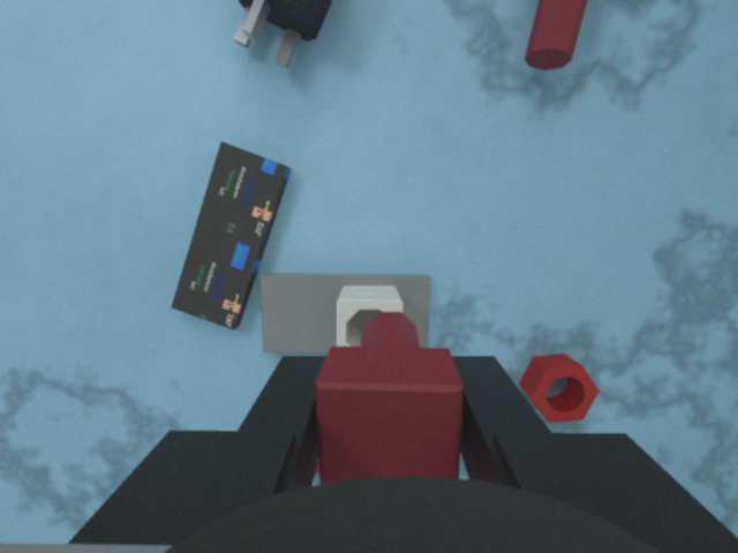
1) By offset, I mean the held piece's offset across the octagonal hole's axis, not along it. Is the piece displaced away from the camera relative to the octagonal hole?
No
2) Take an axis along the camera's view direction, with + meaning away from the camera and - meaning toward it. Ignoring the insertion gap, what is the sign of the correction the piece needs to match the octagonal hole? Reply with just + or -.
+
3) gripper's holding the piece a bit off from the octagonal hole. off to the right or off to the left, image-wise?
to the right
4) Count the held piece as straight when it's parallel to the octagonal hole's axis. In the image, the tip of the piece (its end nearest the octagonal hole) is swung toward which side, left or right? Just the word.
right
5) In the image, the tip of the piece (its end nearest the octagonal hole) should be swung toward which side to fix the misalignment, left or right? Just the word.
left
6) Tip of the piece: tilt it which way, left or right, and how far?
4° to the left
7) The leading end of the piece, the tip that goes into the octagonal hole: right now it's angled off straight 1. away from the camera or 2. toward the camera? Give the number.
2
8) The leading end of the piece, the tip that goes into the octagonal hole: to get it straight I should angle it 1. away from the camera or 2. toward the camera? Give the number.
1
